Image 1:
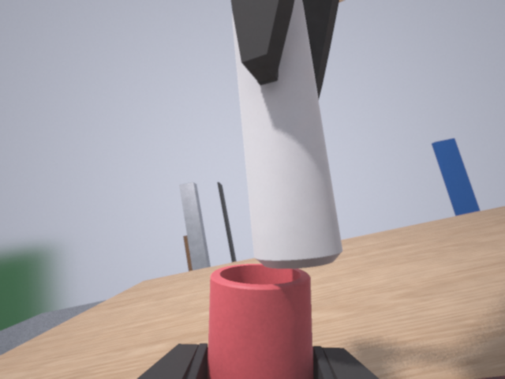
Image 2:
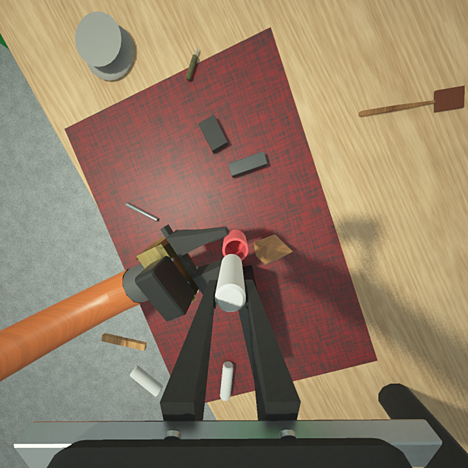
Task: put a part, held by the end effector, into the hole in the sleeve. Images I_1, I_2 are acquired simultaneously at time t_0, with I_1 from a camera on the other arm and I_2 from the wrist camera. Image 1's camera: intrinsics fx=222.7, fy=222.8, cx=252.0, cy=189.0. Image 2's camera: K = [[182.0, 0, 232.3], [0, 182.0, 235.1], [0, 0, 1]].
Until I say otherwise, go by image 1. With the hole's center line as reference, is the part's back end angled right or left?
left
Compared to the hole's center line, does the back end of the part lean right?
no
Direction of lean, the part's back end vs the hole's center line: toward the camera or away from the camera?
away
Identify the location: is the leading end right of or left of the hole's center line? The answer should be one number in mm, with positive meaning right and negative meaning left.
9.4
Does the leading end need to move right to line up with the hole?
no
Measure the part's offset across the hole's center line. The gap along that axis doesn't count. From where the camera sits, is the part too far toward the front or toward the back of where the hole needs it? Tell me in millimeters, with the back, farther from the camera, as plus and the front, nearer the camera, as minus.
-7.9 mm
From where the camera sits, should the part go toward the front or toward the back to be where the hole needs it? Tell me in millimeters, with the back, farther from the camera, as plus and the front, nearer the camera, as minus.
+7.9 mm
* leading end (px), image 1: (298, 262)
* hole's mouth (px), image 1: (260, 272)
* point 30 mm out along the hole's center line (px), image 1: (260, 163)
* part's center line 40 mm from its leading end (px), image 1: (278, 104)
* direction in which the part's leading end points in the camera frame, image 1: [0.10, 0.98, -0.17]
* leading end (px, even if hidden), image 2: (231, 262)
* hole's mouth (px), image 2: (235, 250)
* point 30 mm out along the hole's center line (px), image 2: (235, 263)
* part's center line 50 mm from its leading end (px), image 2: (230, 286)
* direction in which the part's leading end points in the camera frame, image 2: [0.01, -0.19, 0.98]
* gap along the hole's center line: 4.5 mm
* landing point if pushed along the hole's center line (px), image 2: (231, 261)
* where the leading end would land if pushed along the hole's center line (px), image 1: (298, 282)
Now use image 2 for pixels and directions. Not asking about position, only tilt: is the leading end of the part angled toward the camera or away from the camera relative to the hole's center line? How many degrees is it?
away, 6 degrees
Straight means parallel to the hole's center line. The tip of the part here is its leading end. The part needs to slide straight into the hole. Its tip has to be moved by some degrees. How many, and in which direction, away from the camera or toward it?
6 degrees, toward the camera.
